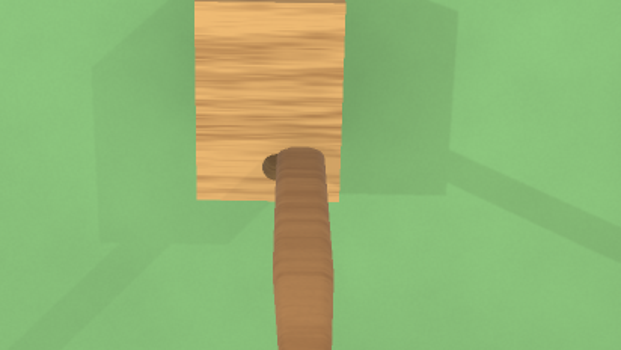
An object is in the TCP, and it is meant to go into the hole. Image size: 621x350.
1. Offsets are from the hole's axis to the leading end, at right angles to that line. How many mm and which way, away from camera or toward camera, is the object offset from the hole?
3.6 mm toward the camera.

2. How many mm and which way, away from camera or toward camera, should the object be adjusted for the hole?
3.6 mm away from the camera.

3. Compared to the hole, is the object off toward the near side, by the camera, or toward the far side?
Toward the near side, 3.6 mm.

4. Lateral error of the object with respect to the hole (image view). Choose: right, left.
Right
